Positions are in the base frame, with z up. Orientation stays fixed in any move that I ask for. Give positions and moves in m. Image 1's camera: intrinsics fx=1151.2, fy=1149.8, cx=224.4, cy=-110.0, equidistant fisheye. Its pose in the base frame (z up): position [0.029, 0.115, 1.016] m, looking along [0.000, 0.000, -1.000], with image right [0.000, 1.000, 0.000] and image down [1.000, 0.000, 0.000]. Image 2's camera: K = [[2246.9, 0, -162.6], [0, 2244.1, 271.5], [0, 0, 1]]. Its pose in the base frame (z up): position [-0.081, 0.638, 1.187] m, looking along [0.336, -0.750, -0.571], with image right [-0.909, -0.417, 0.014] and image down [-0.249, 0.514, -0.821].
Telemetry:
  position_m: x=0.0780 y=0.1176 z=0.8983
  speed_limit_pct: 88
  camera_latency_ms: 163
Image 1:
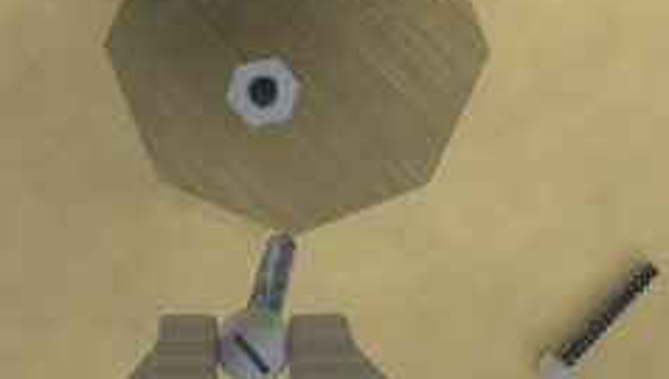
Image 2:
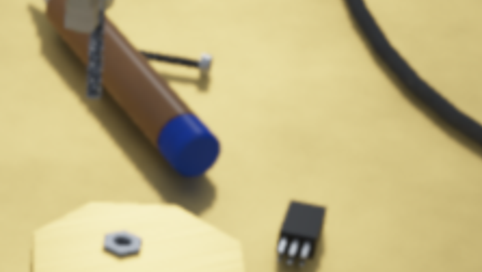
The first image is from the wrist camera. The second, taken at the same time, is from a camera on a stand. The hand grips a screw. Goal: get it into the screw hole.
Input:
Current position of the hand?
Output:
x=0.0780 y=0.1176 z=0.8983
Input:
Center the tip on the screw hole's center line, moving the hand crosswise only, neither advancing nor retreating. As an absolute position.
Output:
x=0.0658 y=0.1168 z=0.8983
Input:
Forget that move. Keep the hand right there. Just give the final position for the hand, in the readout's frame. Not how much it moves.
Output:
x=0.0780 y=0.1176 z=0.8983
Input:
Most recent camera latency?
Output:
163 ms
